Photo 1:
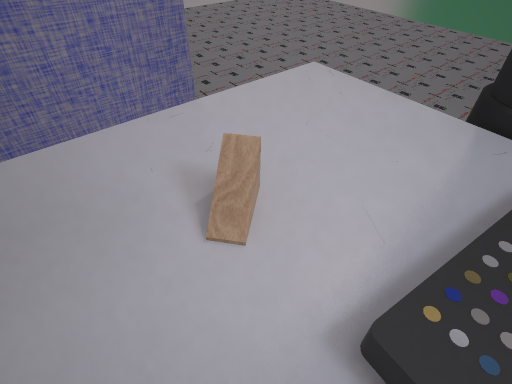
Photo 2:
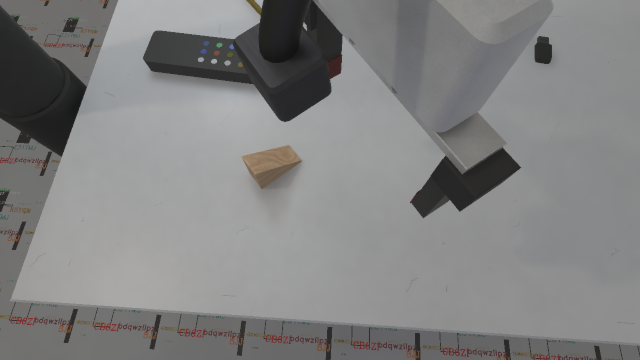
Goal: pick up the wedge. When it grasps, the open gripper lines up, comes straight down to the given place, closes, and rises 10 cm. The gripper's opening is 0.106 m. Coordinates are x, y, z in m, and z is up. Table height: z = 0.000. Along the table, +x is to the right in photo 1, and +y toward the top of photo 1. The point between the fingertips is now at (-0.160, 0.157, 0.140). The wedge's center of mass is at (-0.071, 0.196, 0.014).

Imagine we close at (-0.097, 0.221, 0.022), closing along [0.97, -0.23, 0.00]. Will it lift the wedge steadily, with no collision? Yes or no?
No
